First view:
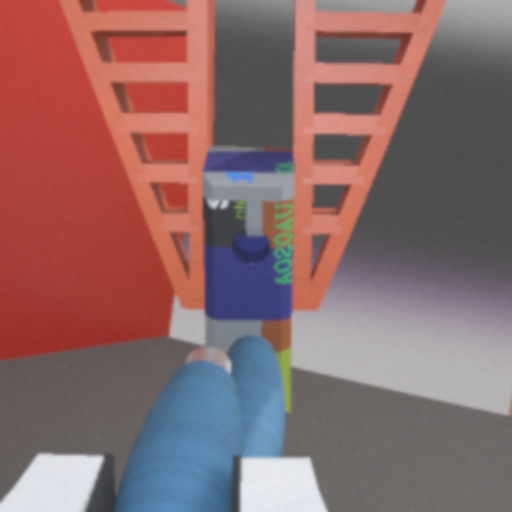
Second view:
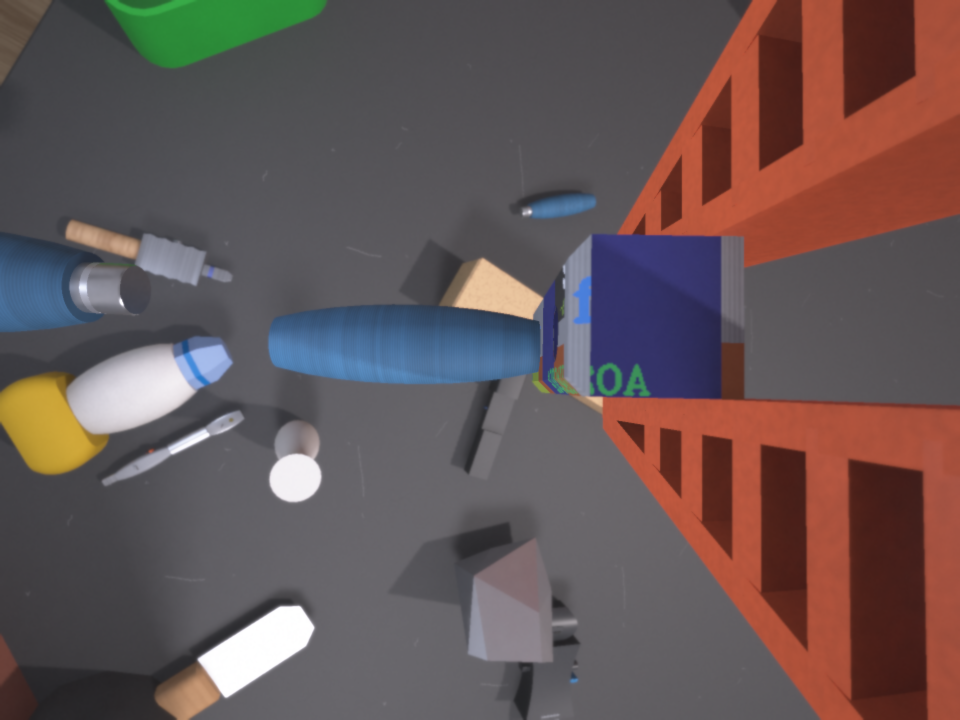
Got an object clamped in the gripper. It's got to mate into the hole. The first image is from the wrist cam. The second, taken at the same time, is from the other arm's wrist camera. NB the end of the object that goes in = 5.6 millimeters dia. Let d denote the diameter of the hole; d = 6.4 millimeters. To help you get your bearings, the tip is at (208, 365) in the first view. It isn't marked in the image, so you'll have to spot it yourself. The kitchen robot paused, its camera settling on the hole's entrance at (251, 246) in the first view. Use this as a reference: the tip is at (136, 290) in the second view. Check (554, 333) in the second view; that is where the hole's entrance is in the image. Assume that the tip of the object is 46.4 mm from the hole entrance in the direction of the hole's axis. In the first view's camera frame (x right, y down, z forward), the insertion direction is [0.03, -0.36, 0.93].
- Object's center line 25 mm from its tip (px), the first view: (180, 490)
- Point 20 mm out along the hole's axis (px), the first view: (246, 298)
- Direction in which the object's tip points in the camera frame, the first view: [0.08, -0.38, 0.92]
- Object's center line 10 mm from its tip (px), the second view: (47, 285)
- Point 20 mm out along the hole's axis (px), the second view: (381, 330)
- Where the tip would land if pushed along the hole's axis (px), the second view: (559, 297)
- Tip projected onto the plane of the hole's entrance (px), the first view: (229, 226)

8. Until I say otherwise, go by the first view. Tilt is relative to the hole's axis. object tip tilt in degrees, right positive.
2.4

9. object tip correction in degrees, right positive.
-2.4

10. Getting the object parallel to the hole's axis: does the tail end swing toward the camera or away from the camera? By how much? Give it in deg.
Toward, 1.4°

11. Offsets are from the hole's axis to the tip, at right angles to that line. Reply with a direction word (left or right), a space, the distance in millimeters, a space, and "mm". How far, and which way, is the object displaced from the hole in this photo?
left 4.0 mm

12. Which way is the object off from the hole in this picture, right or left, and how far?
Left, 4.0 mm

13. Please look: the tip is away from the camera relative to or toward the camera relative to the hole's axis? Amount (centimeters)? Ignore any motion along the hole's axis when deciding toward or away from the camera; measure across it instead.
Toward, 0.32 cm

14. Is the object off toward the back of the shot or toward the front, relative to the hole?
Toward the front

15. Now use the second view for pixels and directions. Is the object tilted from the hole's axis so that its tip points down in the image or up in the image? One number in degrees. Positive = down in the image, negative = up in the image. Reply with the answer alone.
2.3

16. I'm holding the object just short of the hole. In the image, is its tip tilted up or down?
Down

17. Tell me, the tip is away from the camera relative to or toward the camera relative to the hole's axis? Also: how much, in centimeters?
Toward, 0.31 cm

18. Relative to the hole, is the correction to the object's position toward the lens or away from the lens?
Away from the lens
